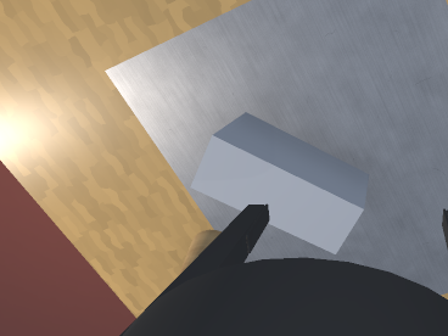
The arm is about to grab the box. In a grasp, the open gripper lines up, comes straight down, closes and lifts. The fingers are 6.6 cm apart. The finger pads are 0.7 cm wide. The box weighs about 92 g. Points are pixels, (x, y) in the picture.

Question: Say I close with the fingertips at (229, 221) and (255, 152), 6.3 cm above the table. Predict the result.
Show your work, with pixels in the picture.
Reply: Way in: clear.
Between the pads: nothing. They close 0.6 cm short of it.
Answer: The fingers miss it, and close on air.
